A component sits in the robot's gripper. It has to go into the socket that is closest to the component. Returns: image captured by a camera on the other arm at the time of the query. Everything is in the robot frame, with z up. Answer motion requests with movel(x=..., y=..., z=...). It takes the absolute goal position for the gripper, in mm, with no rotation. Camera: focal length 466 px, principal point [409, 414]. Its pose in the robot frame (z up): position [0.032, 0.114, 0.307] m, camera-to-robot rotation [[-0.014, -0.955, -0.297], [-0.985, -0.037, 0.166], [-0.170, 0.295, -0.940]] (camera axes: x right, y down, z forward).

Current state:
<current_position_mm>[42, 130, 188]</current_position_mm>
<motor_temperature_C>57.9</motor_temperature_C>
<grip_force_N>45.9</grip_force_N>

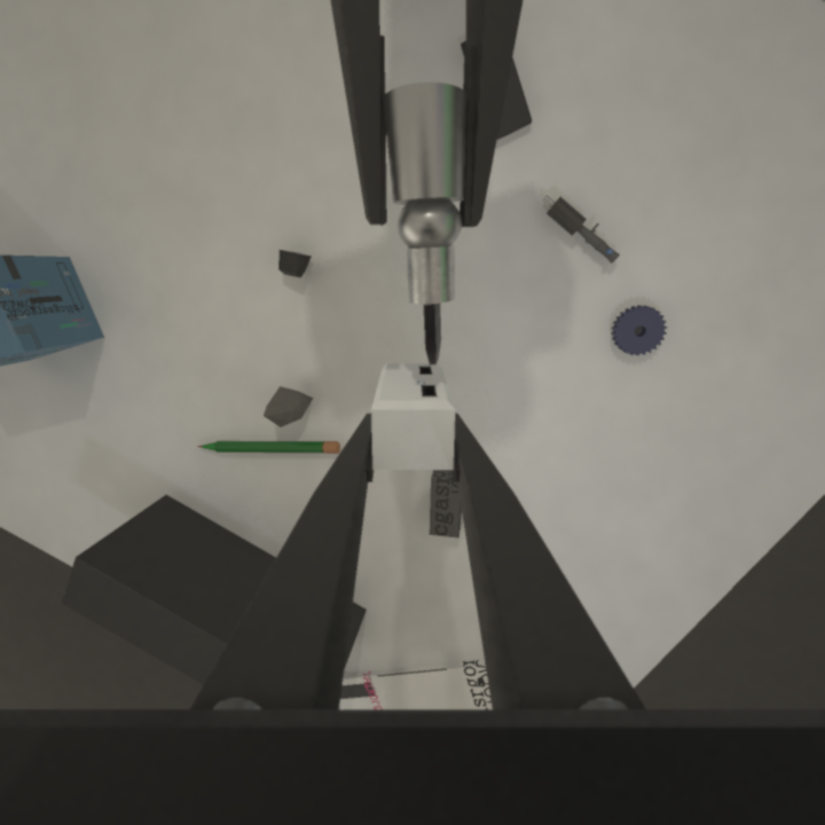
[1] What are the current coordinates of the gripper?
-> [42, 130, 188]

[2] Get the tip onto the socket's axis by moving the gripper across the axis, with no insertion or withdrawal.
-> movel(x=42, y=132, z=186)
